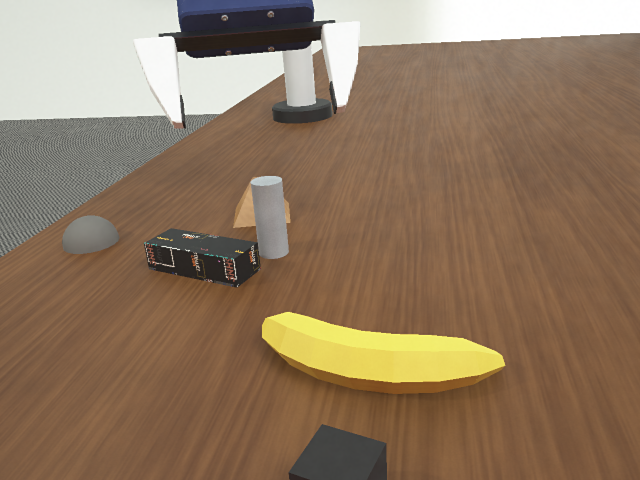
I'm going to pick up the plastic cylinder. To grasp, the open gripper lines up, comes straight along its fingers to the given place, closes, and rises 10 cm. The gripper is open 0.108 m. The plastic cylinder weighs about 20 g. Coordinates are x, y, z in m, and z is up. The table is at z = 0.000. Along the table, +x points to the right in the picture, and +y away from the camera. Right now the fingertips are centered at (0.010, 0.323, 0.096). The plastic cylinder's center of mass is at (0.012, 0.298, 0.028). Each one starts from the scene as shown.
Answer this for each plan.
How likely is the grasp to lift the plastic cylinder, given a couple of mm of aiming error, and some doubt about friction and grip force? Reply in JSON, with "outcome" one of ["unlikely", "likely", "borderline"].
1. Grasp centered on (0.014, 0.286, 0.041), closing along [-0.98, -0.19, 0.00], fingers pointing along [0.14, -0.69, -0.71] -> {"outcome": "likely"}
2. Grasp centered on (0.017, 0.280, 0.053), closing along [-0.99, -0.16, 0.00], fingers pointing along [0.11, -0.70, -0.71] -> {"outcome": "unlikely"}
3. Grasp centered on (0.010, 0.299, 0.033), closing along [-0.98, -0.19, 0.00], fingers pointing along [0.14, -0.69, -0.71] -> {"outcome": "likely"}
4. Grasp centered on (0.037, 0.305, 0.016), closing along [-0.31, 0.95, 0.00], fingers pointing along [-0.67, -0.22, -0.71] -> {"outcome": "unlikely"}
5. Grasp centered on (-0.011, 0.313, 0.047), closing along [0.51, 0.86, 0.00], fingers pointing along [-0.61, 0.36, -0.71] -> {"outcome": "unlikely"}
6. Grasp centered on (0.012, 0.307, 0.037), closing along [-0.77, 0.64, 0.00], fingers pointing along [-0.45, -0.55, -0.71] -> {"outcome": "borderline"}
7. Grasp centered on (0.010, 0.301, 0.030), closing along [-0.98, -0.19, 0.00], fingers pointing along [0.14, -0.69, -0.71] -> {"outcome": "likely"}
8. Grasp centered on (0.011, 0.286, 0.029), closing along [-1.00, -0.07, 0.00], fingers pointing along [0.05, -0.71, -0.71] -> {"outcome": "likely"}
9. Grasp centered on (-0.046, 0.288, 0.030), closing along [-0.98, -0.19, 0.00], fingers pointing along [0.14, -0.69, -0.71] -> {"outcome": "unlikely"}
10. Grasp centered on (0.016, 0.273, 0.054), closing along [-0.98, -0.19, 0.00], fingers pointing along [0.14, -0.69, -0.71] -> {"outcome": "unlikely"}
